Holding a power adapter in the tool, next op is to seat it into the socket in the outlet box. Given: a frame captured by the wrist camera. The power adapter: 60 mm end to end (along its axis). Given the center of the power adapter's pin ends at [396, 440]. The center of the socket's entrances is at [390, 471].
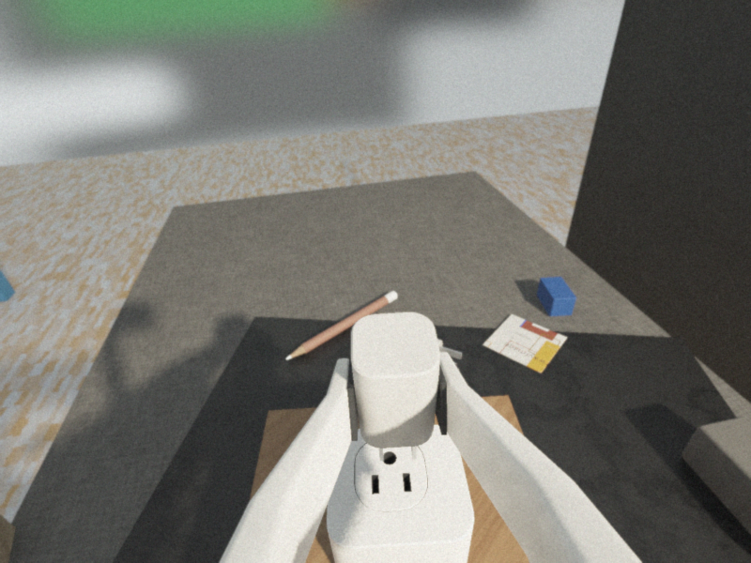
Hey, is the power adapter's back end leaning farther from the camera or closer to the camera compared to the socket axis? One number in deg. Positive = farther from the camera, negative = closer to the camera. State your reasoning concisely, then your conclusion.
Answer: If it were straight, the power adapter would be seen about 34° from end-on
It's seen about 29° from end-on
Its back end leans 34 - 29 = 5° closer to the camera, so its tip points farther from the camera
Final answer: -5
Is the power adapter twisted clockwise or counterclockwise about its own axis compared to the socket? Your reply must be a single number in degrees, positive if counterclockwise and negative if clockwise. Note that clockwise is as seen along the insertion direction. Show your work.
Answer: Across its tip, its midline runs from [378, 441] to [413, 439]
Matched to the socket, that would run from [378, 441] to [413, 439]
So it's rolled about 0°
Final answer: 0
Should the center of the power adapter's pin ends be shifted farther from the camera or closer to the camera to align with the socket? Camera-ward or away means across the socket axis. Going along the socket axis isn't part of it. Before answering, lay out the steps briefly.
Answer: Tip at [396, 440], socket at [390, 471]
Gap along the axis ≈ 12.0 mm
Pushed straight in, it lands at [396, 458]
Its miss has a component of 13.0 px farther from the camera
Scale that way ≈ 2.24 px/mm
Offset = 13.0 / 2.24 = 5.8 mm
Final answer: Closer
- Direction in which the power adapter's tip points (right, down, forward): [0.04, 0.77, 0.64]
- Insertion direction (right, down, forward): [0.05, 0.82, 0.57]
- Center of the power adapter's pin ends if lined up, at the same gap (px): [389, 454]
